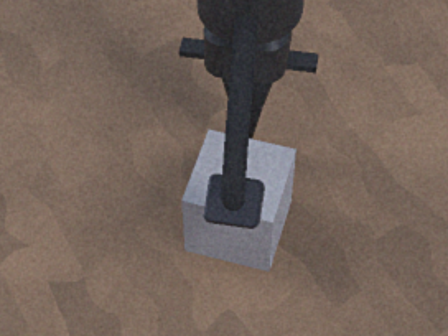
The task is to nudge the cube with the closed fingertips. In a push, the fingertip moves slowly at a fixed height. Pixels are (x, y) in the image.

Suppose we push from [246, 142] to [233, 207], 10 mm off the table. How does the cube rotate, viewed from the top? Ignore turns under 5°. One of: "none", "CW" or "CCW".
CCW
